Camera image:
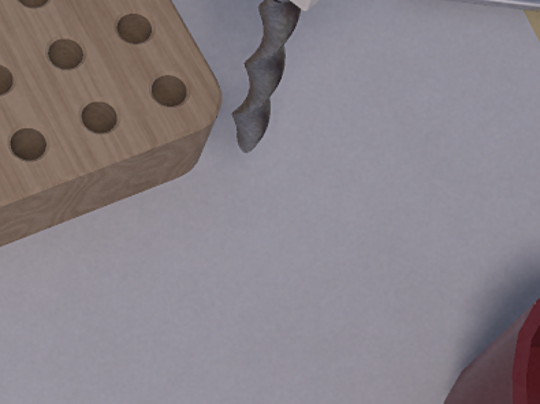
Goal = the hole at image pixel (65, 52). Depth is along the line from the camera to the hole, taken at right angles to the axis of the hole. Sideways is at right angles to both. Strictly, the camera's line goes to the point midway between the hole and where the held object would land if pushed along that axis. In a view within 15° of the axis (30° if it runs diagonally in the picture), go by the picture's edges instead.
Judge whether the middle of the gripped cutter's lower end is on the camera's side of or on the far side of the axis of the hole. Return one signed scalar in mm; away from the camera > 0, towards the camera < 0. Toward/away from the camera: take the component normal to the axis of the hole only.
-19.2
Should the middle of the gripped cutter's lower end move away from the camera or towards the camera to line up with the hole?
away
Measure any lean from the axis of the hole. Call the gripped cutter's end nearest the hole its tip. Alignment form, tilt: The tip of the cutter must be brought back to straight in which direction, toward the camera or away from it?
The tip must be brought back 2° away from the camera.
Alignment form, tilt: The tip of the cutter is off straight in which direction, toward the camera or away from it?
The tip is off straight by 2° toward the camera.
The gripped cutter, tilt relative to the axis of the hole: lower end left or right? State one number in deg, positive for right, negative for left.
+5
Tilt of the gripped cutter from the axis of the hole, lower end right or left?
right
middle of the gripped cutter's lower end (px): [245, 137]
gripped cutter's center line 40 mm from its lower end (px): [277, 17]
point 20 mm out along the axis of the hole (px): [77, 3]
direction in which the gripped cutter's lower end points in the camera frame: [0.06, 0.49, 0.87]
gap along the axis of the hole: 23.9 mm
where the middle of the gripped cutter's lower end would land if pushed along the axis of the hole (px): [220, 189]
